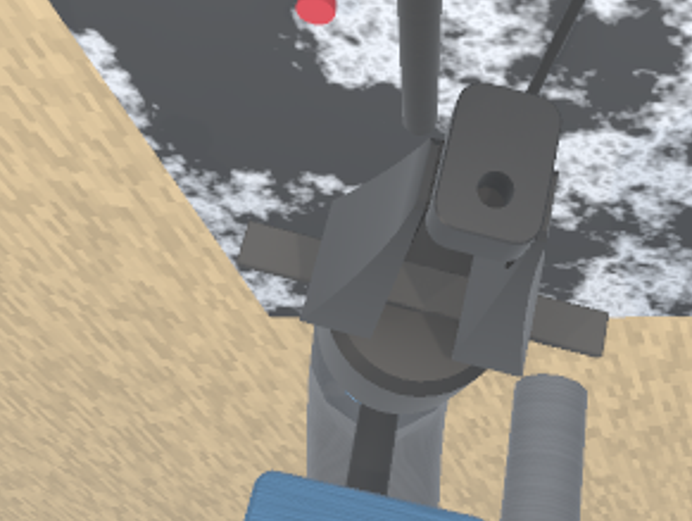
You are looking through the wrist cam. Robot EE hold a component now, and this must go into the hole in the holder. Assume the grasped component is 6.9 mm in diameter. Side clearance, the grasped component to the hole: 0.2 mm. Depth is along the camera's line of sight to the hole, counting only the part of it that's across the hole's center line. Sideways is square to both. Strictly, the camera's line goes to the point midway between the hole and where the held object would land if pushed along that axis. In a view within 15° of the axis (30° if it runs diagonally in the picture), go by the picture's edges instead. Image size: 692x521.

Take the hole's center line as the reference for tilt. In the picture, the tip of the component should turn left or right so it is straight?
left

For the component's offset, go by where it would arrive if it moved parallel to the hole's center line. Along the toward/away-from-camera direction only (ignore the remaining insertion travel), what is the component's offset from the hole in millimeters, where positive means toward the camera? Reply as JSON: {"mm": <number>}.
{"mm": -6.7}

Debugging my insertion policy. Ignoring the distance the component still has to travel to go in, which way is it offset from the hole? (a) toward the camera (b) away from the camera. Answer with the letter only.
b

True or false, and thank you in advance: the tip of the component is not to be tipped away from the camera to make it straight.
True

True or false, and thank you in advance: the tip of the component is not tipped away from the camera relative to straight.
False

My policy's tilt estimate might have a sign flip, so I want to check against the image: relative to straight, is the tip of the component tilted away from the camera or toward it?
The tip is tilted away from the camera.

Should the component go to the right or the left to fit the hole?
It should go to the right.

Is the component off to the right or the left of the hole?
It's off to the left.
